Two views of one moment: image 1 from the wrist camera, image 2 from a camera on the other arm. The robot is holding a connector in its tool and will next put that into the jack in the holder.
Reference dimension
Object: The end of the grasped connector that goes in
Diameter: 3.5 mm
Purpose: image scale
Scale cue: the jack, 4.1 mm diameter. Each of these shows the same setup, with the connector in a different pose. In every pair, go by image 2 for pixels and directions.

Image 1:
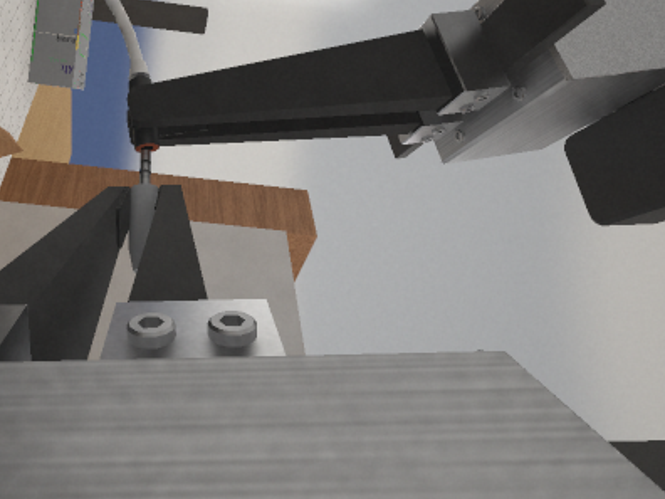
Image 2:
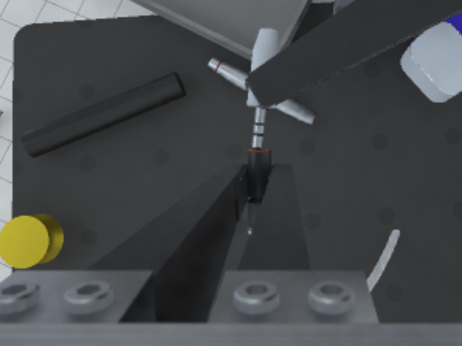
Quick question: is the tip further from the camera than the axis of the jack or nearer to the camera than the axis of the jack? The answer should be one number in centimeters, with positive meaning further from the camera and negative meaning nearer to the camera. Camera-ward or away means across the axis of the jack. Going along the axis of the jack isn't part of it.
0.06
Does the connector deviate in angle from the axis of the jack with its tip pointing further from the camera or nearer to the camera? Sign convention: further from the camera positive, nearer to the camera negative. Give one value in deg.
-6
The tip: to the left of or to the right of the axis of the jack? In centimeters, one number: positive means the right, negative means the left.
-0.09
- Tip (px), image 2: (256, 148)
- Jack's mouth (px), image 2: (259, 150)
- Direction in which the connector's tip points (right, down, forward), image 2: [-0.10, 0.99, -0.05]
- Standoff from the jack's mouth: 0.03 cm

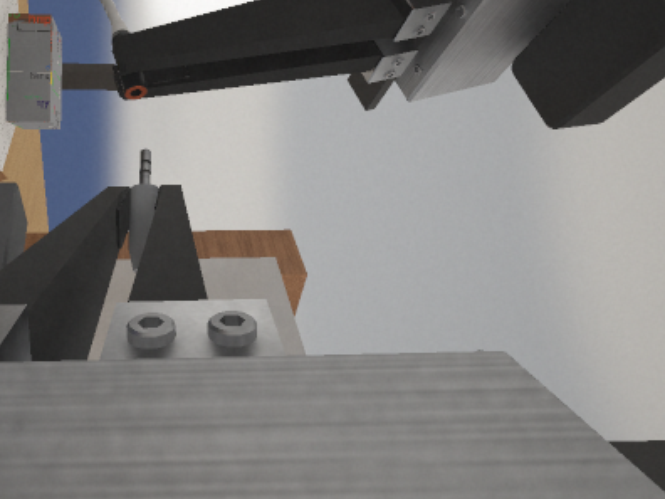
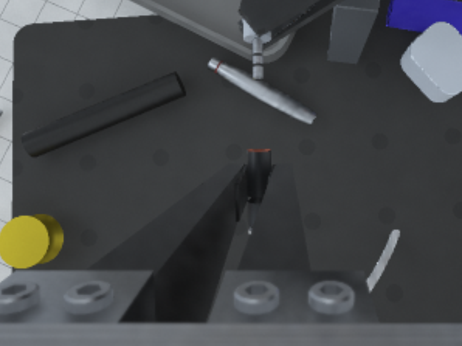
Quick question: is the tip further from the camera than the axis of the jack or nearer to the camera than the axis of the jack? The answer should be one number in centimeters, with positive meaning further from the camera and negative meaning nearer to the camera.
0.18
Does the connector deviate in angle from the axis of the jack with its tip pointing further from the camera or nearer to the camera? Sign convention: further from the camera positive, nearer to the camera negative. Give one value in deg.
-13
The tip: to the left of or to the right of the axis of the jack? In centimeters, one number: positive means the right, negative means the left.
-0.03
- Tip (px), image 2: (258, 79)
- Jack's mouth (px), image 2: (259, 150)
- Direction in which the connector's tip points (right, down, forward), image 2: [0.03, 0.99, -0.16]
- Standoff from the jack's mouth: 2.31 cm

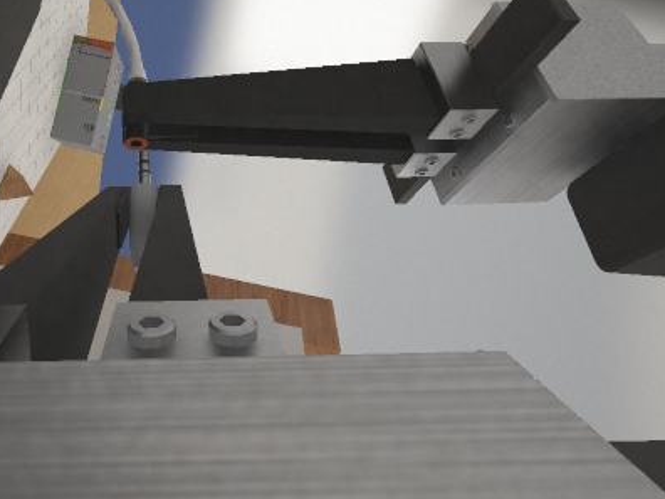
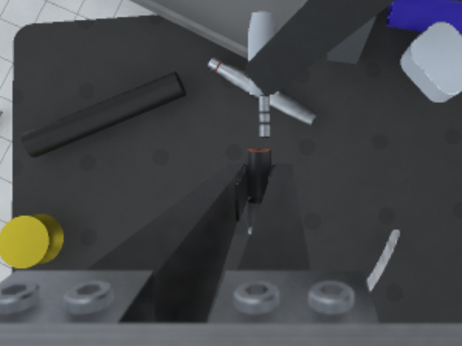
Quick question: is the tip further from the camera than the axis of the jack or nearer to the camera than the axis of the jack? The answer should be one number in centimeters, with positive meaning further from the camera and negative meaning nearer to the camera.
-0.28
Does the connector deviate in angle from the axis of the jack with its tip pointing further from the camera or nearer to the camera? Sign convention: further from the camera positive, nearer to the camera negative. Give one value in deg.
1
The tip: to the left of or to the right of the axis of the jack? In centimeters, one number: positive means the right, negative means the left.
0.19
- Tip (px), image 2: (265, 137)
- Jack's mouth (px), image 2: (259, 150)
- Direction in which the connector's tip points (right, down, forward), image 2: [0.02, 1.00, 0.08]
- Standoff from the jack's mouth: 0.44 cm

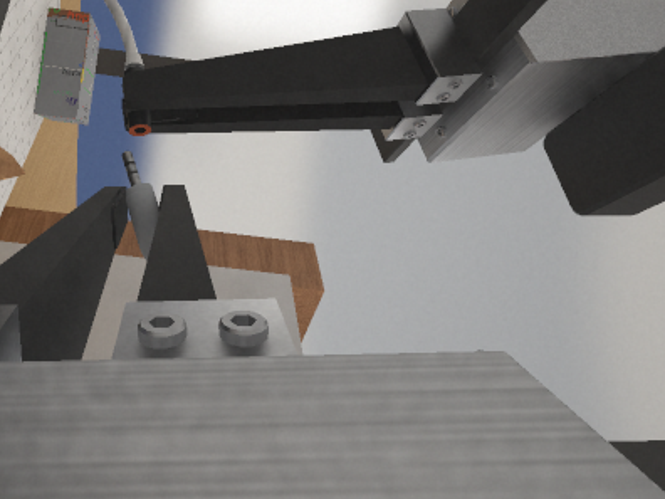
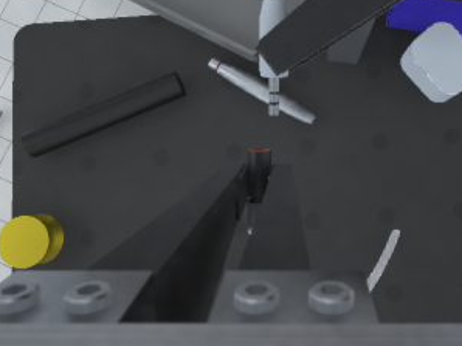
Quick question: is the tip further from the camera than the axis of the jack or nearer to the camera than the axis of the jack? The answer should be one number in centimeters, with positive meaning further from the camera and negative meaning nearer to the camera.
0.51
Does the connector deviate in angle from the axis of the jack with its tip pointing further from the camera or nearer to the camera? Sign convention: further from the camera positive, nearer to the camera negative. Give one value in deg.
11
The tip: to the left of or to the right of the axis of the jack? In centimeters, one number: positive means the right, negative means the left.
0.50
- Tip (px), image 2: (274, 116)
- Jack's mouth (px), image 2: (259, 150)
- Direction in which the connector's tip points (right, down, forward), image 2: [-0.02, 0.96, 0.26]
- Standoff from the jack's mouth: 1.09 cm
